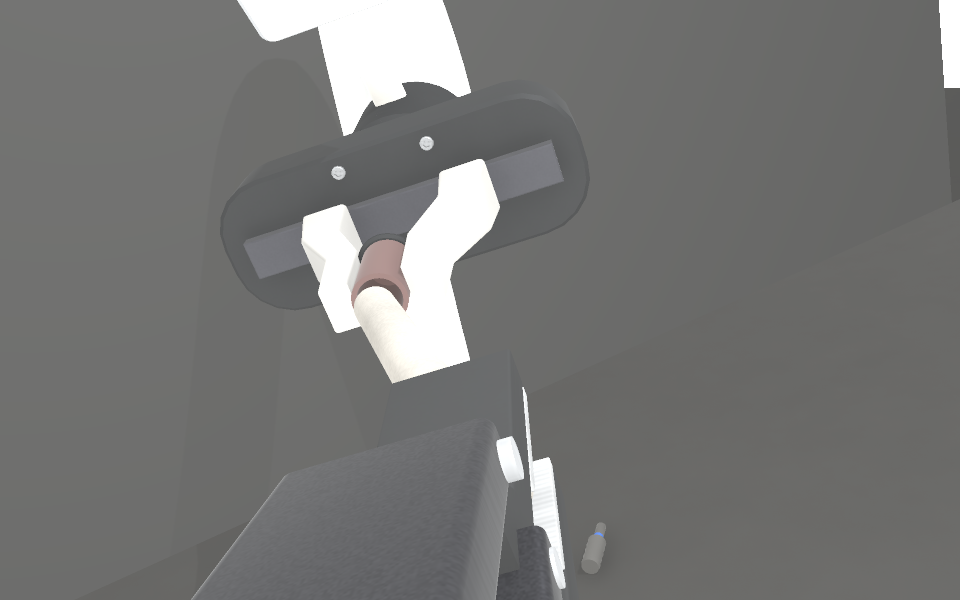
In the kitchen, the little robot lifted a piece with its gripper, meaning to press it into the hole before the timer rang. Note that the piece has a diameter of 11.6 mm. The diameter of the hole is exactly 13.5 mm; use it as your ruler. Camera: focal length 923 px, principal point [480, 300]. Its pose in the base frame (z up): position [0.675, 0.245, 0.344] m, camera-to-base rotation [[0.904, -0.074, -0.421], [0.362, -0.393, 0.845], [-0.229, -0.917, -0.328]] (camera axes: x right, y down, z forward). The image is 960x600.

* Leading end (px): [375, 307]
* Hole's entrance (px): [379, 299]
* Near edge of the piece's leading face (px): [379, 286]
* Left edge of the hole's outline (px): [356, 294]
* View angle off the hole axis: 25°
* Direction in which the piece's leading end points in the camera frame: [-0.26, -0.22, 0.94]
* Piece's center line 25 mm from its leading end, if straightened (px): [364, 350]
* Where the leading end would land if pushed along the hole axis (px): [380, 284]

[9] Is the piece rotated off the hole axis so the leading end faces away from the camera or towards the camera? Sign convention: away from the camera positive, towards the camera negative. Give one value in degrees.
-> 14

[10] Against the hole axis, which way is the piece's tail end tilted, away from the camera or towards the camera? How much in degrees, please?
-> 14° towards

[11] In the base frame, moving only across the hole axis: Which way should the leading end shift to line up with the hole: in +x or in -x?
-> -x

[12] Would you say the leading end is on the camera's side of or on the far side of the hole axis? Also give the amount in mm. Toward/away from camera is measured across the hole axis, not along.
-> 4.6 mm to the camera's side

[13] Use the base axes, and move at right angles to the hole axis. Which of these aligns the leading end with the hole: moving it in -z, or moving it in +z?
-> -z

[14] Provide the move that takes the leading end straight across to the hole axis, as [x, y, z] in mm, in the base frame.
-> [-1.5, -0.2, -4.4]

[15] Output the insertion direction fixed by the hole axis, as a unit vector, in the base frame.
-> [-0.35, 0.93, 0.08]

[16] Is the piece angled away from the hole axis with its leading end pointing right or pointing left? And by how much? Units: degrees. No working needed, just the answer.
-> 12° left

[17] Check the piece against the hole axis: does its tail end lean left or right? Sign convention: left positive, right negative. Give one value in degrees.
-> -12
